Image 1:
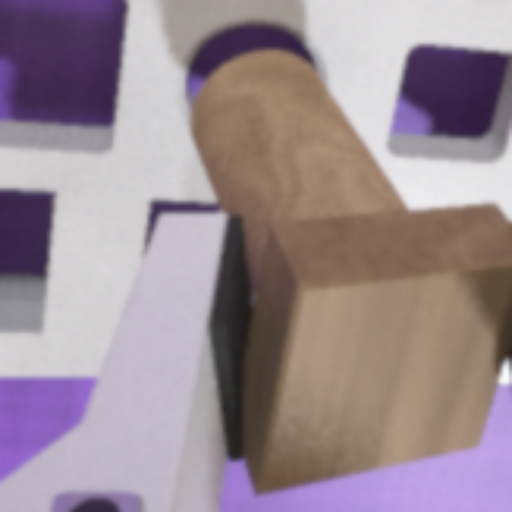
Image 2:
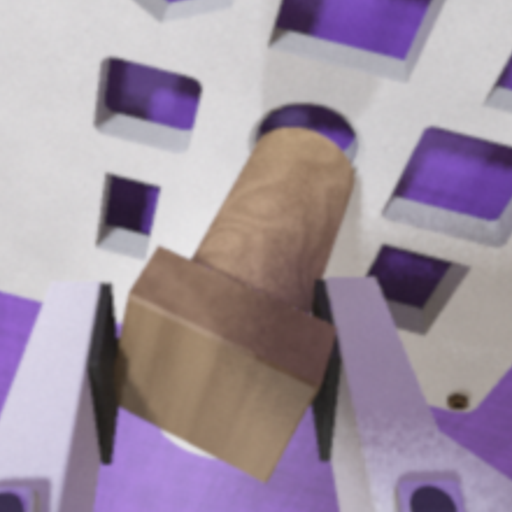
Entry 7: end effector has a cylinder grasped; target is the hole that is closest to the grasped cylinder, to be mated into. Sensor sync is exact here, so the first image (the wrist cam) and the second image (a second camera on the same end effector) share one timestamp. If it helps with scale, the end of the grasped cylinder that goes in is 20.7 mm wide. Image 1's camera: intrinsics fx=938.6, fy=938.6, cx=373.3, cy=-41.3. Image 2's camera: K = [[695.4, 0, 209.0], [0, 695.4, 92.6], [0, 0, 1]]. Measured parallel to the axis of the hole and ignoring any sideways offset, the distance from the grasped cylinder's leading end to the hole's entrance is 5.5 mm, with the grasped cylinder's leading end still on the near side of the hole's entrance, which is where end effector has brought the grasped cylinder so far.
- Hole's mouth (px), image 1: (253, 88)
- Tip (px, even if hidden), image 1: (255, 106)
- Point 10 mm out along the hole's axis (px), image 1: (257, 120)
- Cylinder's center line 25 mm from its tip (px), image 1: (309, 207)
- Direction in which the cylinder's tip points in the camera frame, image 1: [-0.38, -0.38, 0.84]
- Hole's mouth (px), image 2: (305, 148)
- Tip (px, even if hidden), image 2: (303, 166)
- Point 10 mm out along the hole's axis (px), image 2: (302, 182)
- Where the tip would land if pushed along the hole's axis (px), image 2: (305, 148)
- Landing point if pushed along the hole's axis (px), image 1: (253, 88)
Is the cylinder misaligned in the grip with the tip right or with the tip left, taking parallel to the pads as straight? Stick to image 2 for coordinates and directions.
Right
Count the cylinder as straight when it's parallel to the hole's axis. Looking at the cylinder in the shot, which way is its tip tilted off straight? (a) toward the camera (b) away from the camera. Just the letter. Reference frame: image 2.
b
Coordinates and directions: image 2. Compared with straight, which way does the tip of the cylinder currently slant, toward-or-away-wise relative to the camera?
Away from the camera
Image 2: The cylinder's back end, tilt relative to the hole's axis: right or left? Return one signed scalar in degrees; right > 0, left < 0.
-12
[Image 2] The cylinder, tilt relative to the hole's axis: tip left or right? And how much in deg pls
12 deg right
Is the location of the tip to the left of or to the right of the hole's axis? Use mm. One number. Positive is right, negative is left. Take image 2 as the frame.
0.0
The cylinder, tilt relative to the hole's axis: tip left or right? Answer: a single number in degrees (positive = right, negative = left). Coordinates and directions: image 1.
-12
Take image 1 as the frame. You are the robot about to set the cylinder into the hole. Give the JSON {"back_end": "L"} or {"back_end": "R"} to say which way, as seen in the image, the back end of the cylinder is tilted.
{"back_end": "R"}
